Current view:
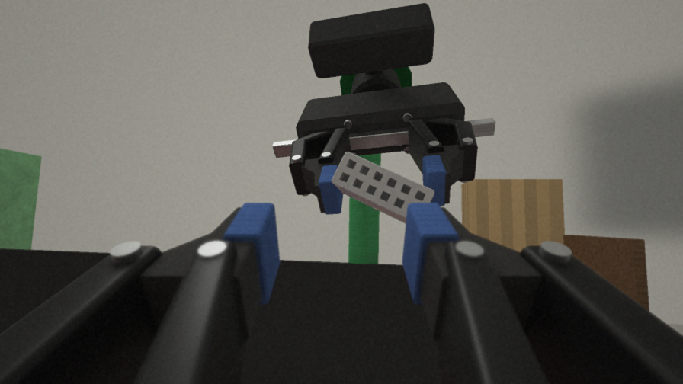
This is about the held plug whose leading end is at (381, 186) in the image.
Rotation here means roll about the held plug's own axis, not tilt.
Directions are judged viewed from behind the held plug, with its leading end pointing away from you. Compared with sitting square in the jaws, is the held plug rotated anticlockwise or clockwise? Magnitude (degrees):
Anticlockwise, 30 deg

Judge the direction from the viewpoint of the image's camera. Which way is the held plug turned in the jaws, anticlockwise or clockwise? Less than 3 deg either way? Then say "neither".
Clockwise

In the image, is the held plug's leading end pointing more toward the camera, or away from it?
Toward

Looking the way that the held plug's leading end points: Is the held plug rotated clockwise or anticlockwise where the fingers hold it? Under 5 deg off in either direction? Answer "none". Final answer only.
Anticlockwise

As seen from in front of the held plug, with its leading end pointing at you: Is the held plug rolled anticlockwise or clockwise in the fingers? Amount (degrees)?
Clockwise, 30 deg
